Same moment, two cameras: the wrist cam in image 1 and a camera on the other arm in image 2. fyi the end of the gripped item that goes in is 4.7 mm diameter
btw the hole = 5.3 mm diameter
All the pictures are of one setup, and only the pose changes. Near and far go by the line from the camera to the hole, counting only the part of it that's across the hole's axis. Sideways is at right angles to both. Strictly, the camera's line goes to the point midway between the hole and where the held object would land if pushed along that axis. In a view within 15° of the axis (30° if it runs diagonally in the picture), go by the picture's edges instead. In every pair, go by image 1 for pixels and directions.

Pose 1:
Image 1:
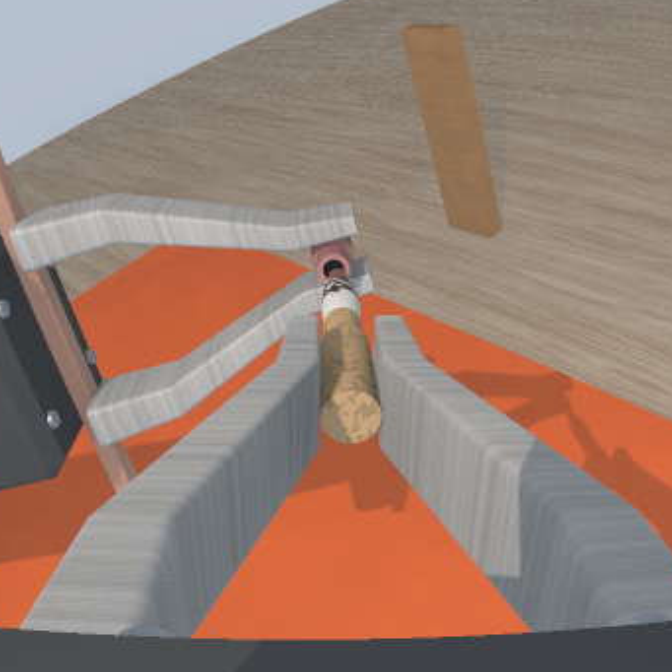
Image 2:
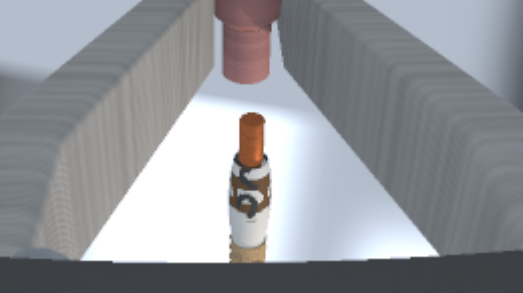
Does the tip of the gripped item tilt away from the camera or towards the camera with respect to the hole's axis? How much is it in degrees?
0°
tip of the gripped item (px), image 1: (338, 277)

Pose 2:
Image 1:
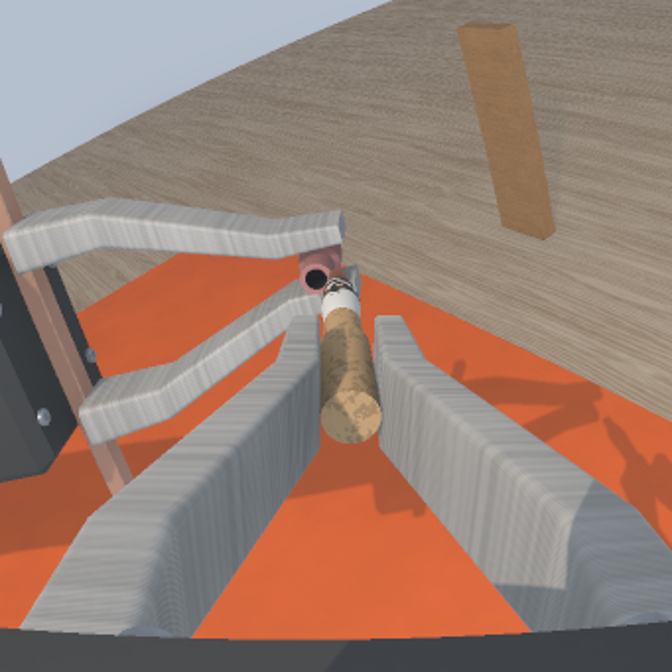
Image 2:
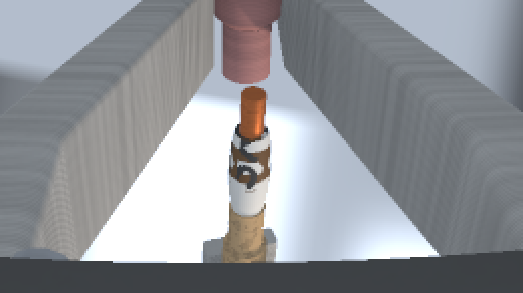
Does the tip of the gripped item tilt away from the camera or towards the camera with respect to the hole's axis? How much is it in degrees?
1° away
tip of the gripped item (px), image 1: (338, 277)

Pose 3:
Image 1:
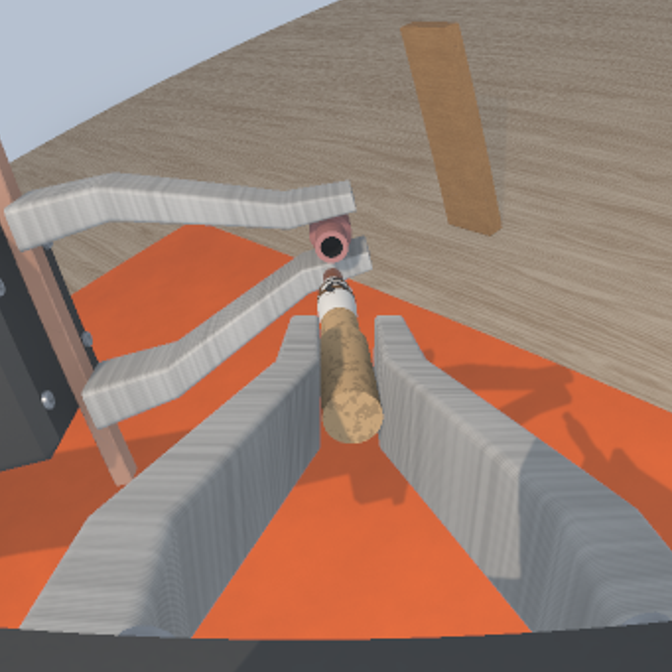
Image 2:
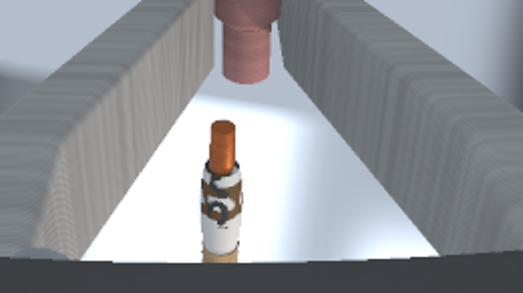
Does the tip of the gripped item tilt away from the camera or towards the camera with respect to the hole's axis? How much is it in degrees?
0°
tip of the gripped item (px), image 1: (332, 277)

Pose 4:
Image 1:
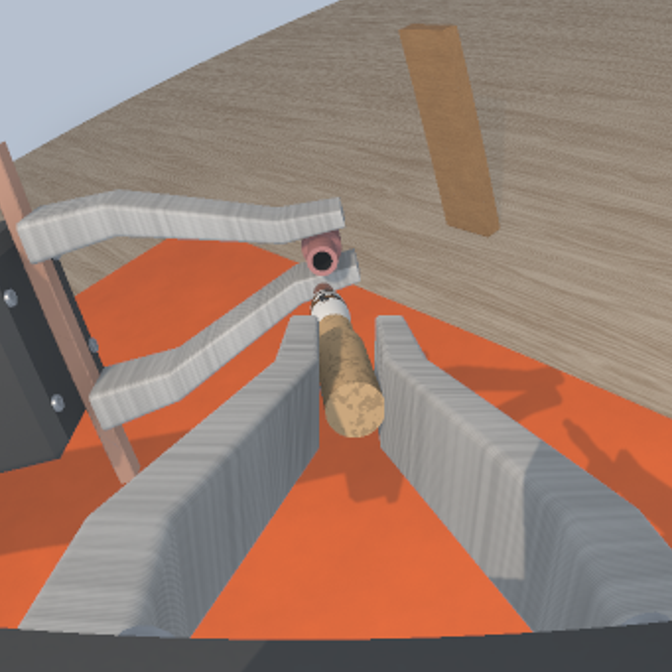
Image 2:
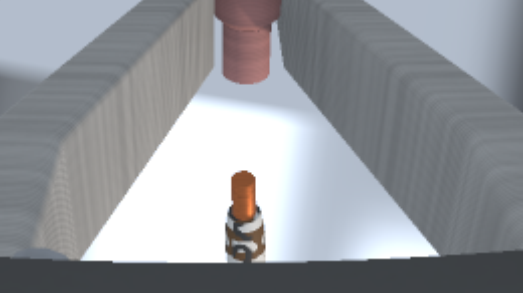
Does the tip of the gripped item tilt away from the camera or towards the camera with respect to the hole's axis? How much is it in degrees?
4° away
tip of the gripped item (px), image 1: (323, 291)

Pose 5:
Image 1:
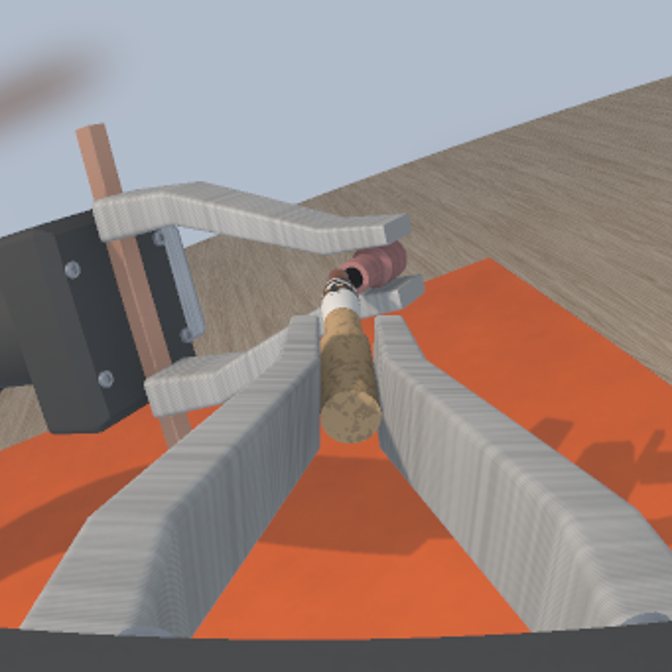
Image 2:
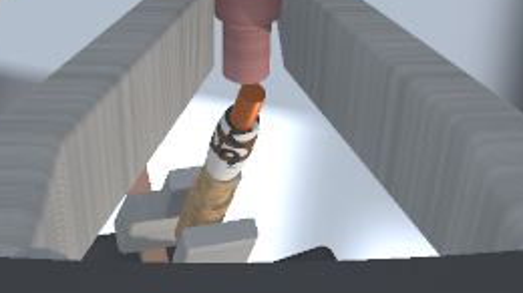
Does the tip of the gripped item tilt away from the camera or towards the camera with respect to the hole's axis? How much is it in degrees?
21° away
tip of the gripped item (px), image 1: (338, 277)

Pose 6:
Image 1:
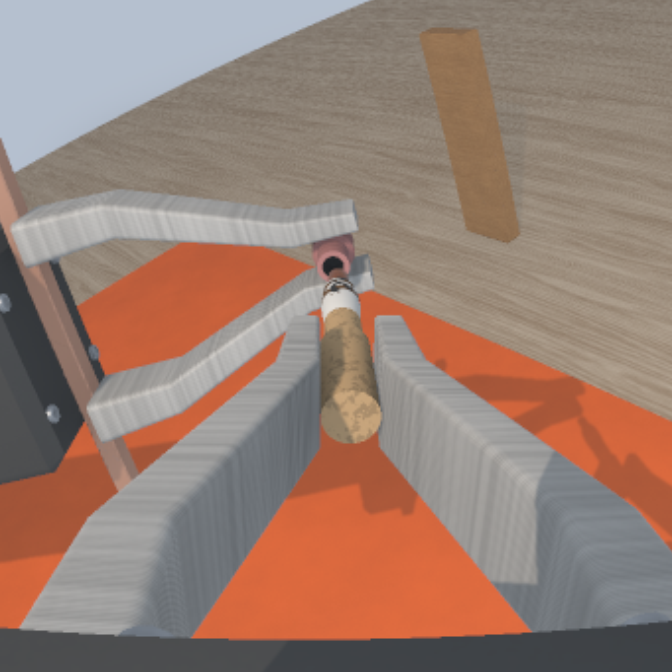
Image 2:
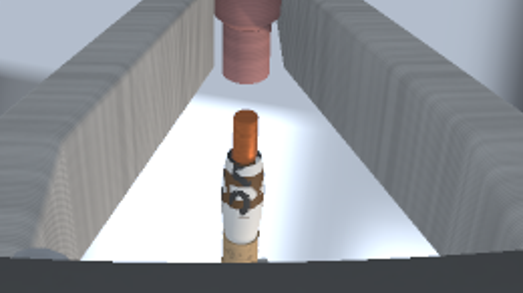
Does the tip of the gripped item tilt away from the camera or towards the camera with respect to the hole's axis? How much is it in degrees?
0°
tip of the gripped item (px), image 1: (338, 277)
